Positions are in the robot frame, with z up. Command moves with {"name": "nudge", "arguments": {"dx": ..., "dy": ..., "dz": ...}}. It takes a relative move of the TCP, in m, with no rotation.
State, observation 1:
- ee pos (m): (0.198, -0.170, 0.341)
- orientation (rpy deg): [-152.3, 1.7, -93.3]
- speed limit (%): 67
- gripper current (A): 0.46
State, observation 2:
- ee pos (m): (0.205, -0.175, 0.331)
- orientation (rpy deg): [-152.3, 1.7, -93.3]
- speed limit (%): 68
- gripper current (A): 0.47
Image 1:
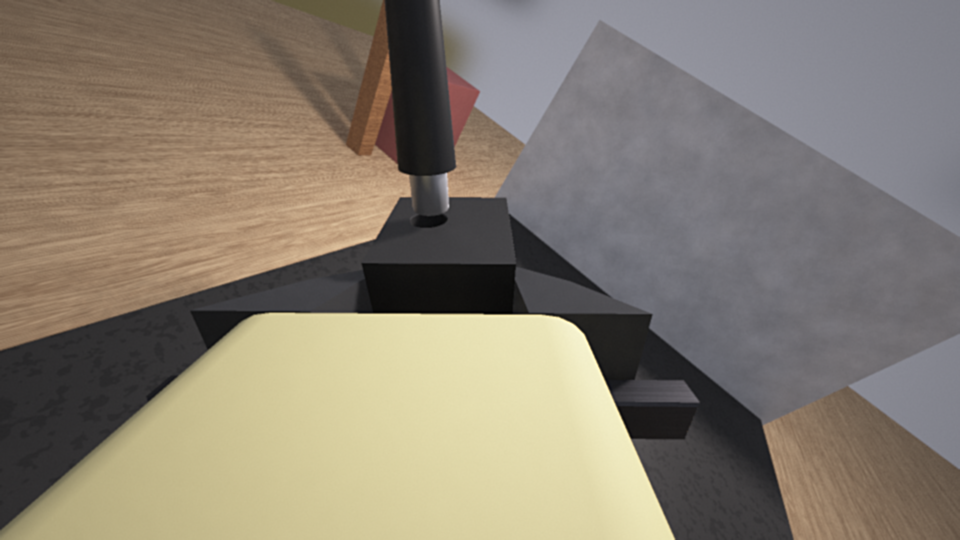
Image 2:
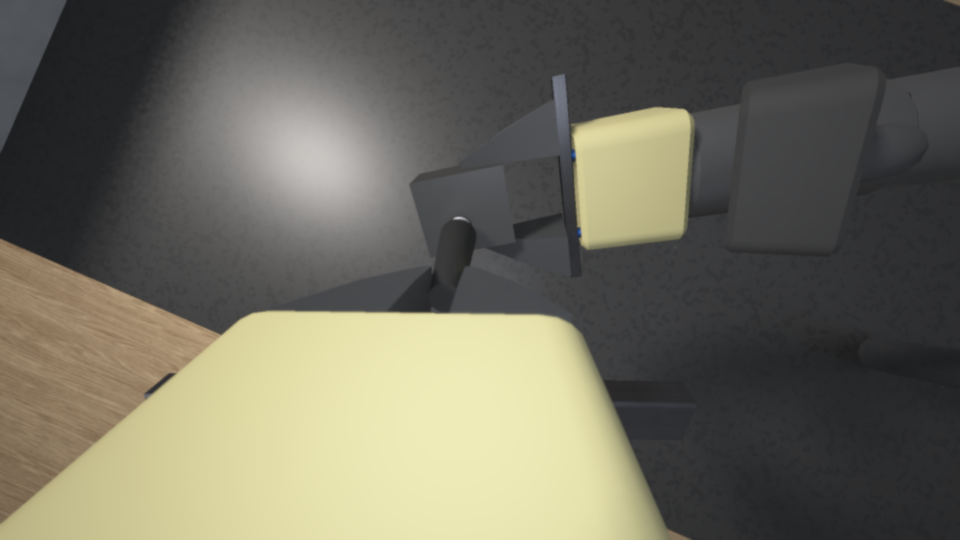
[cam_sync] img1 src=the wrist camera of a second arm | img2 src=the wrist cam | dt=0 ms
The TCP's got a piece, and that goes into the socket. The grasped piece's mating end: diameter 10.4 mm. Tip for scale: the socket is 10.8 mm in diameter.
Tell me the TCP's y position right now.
-0.175 m
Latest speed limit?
68%
